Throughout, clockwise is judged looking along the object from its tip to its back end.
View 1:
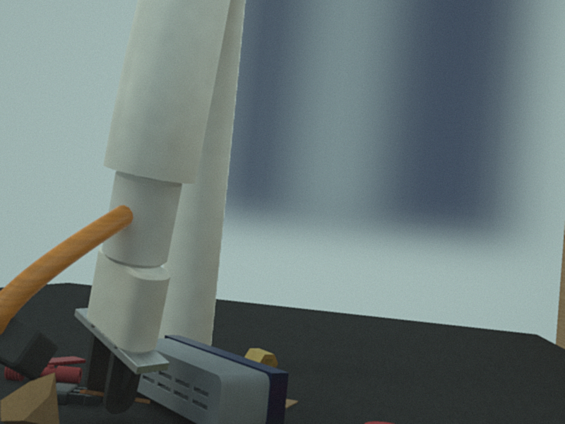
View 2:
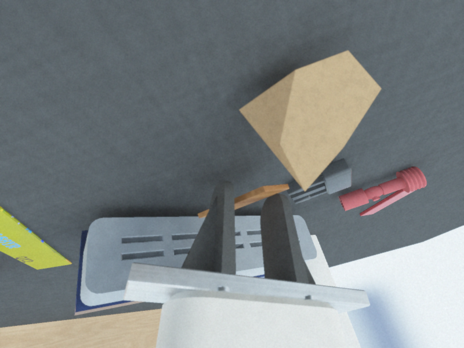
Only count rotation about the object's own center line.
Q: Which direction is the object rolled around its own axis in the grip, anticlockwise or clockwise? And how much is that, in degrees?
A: clockwise, 26°

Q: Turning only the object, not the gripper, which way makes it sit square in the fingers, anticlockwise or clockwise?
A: anticlockwise
